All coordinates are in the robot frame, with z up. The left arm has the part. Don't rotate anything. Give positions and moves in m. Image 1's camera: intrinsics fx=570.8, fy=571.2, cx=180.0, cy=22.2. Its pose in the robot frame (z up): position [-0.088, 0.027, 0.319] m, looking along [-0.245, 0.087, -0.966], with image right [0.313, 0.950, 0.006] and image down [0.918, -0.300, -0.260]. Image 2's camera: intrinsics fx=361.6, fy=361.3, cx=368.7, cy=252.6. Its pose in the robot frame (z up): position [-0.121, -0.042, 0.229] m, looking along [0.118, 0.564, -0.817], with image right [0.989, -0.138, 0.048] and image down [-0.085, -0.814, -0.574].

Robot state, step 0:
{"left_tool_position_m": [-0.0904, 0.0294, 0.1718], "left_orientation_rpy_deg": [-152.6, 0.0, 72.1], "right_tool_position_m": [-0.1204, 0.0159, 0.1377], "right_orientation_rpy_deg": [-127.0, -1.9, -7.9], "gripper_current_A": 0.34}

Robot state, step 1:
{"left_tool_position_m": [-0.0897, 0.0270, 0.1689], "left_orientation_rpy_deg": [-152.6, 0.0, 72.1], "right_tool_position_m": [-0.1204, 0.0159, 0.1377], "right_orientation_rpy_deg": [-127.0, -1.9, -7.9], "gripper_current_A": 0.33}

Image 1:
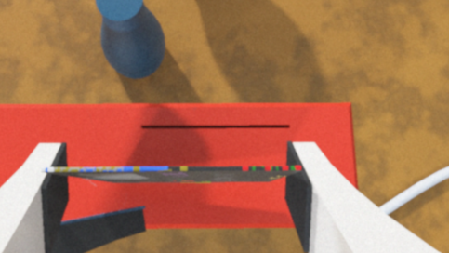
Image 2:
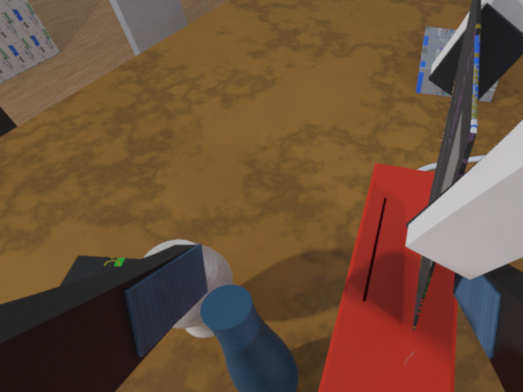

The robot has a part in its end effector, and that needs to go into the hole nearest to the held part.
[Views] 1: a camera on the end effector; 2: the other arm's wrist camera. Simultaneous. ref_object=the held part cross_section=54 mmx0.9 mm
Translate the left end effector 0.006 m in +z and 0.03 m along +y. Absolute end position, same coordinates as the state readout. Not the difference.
[-0.0897, 0.0570, 0.1749]
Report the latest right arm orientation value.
[-127.0, -1.9, -7.9]
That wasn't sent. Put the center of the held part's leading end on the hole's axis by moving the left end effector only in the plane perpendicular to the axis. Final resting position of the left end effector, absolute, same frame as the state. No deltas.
[-0.1050, 0.0418, 0.1689]
